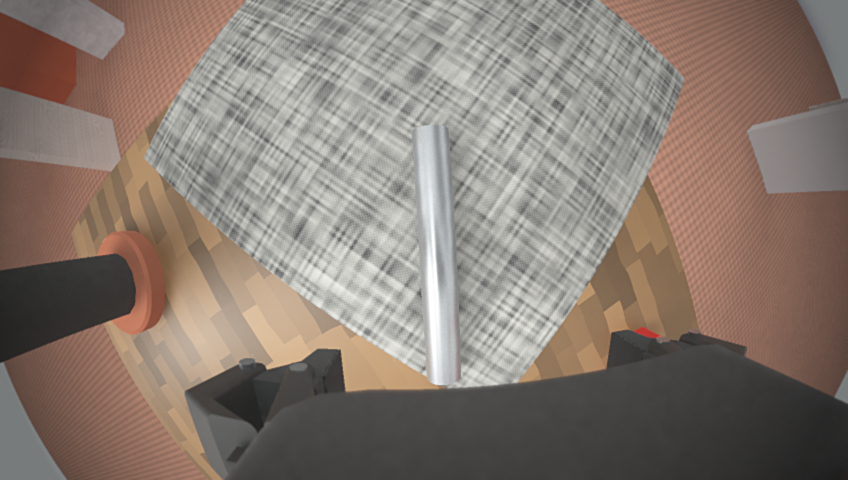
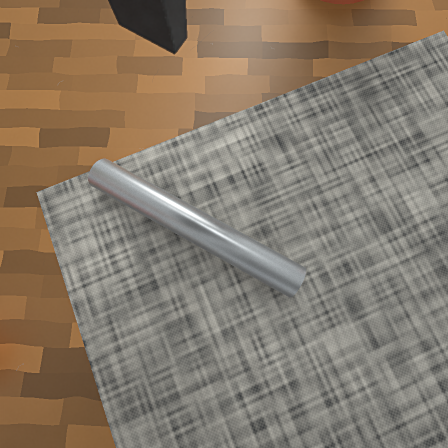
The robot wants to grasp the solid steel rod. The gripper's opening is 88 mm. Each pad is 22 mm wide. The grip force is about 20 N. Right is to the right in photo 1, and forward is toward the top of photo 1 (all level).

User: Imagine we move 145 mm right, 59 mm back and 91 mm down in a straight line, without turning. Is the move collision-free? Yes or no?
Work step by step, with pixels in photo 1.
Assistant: Path of the gripper's tip: (485, 377) to (641, 368)
Height above the table: 113 mm to 22 mm
Nothing is in the way.
Answer: Yes
